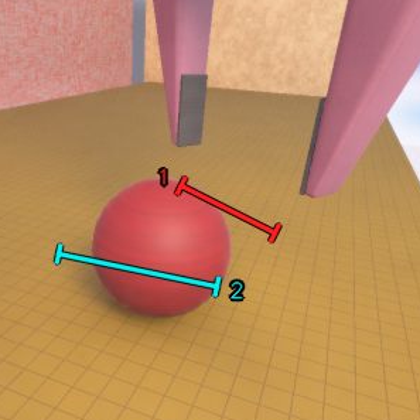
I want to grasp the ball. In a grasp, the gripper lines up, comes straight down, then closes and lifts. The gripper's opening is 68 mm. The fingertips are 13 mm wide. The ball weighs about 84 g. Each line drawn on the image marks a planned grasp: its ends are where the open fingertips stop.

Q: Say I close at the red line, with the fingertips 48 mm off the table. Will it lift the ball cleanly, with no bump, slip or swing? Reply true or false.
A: false
